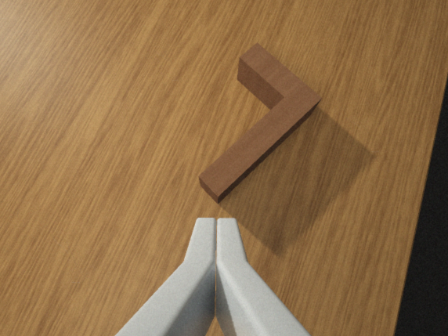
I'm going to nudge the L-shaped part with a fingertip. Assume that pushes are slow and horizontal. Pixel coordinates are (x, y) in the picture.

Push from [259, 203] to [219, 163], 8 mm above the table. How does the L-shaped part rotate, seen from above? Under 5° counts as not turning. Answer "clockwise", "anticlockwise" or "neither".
clockwise
